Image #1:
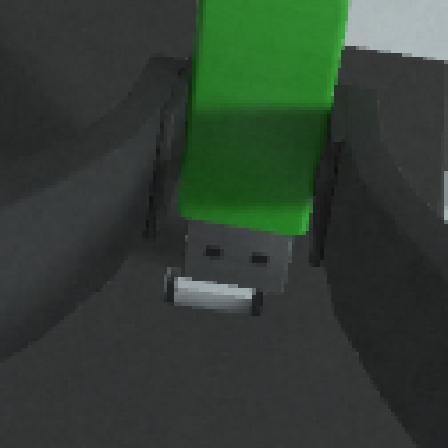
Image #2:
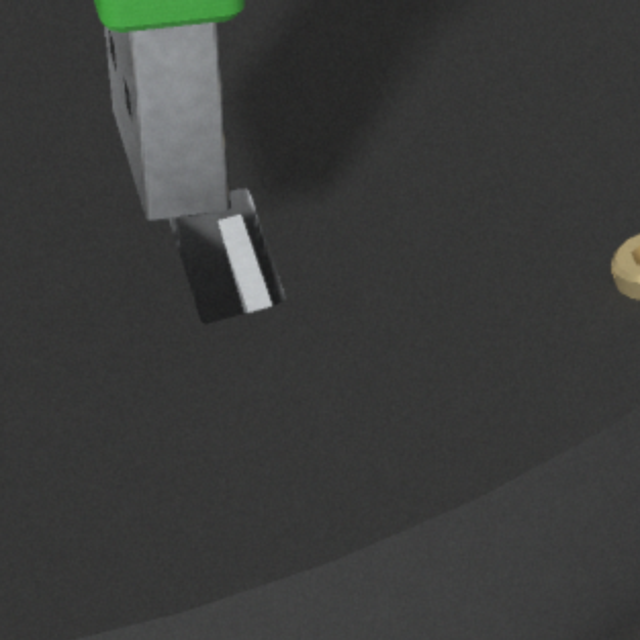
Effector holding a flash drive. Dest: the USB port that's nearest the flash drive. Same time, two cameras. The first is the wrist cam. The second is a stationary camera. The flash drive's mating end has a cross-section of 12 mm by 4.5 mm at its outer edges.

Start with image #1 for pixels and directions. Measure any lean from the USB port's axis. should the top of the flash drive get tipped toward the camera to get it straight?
yes
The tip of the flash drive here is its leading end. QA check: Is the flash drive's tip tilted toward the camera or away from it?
The tip is tilted 10° toward the camera.
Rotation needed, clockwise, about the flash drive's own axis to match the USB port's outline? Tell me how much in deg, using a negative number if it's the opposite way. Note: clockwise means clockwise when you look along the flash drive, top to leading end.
0
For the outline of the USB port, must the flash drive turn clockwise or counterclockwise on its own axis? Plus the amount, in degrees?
0°
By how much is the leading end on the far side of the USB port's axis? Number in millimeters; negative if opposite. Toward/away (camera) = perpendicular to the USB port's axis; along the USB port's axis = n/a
-1.5
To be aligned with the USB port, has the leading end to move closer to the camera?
no
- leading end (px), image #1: (234, 271)
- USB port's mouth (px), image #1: (213, 291)
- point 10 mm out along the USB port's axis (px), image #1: (218, 250)
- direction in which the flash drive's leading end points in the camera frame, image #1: [-0.15, 0.80, 0.58]
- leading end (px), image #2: (171, 161)
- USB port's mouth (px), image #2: (225, 254)
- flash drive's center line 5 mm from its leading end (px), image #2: (164, 80)
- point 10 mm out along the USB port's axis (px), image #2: (182, 105)
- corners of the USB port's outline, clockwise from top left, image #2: (165, 209), (247, 186), (287, 301), (202, 325)
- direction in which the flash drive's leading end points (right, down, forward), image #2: [-0.06, 0.79, 0.61]
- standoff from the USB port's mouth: 8.2 mm
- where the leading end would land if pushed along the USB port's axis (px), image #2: (207, 282)
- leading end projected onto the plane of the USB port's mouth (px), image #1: (230, 304)
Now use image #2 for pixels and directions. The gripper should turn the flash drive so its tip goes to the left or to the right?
So the tip goes to the right.
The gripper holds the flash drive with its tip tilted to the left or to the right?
The tip is tilted to the left.
